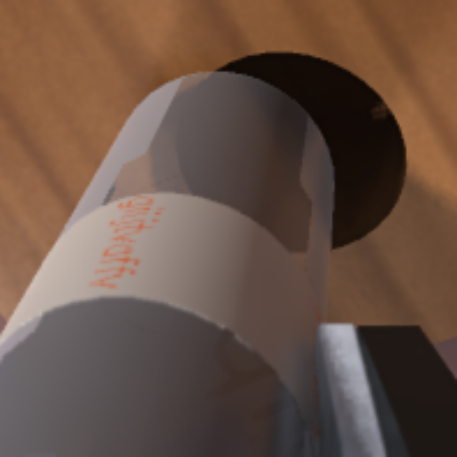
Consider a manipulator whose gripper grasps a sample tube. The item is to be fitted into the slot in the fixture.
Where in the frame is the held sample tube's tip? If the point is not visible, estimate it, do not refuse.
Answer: (223, 174)
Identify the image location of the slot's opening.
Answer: (289, 155)
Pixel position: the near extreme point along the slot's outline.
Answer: (316, 56)
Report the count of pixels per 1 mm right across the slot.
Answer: 10.6
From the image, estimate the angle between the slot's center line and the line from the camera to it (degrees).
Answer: 32 degrees
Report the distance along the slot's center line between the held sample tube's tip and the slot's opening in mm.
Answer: 2.9 mm
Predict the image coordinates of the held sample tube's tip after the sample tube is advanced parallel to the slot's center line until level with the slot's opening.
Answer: (228, 158)
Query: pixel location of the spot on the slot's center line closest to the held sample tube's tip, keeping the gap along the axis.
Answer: (285, 172)
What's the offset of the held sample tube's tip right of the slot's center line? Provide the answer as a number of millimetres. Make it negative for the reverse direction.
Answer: -5.5
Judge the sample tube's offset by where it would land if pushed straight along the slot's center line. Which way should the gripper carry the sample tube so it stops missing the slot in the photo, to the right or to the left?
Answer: It should carry it to the right.
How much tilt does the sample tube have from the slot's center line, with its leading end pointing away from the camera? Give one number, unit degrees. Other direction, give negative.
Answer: 11
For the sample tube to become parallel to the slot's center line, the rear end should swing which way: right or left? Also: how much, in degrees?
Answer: left, 1 degree
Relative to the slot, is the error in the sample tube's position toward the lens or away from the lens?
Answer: Away from the lens
